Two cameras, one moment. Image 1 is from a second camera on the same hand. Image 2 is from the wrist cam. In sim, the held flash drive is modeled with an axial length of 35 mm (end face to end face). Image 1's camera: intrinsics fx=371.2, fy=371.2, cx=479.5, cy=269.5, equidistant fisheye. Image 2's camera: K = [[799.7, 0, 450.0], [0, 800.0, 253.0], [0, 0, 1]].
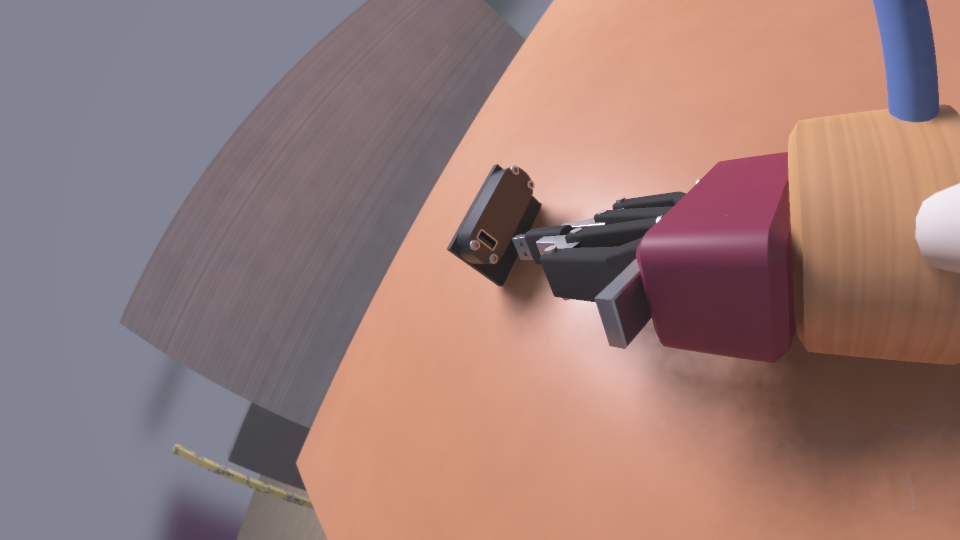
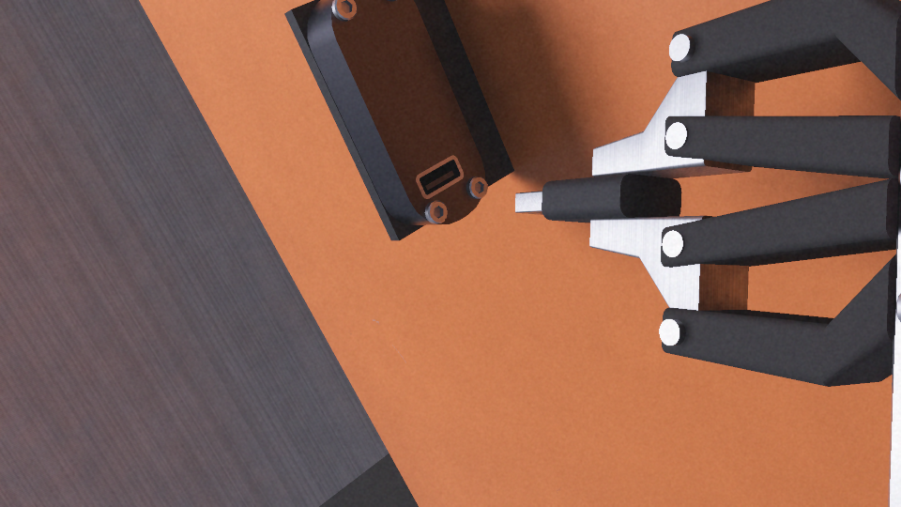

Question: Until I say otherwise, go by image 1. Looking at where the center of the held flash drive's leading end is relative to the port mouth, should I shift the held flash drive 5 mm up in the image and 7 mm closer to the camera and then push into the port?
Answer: No. That move goes the wrong way. Twist the held flash drive 30.5 degrees counterclockwise, as seen from its rear end. Shift the held flash drive 5 mm up in the image and 7 mm farther from the camera. Then guide it straight in.
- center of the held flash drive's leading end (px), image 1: (519, 247)
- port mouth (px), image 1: (487, 239)
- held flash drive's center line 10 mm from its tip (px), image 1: (532, 246)
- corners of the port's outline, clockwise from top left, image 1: (481, 230), (496, 242), (492, 249), (477, 237)
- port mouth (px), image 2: (440, 177)
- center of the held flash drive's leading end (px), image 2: (535, 204)
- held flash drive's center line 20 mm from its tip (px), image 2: (595, 201)
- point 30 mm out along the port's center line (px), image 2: (507, 168)
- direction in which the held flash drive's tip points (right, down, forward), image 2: [-0.54, -0.01, 0.84]
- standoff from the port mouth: 38 mm
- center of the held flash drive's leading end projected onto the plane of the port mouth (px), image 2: (445, 209)
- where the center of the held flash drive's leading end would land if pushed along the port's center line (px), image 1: (477, 249)
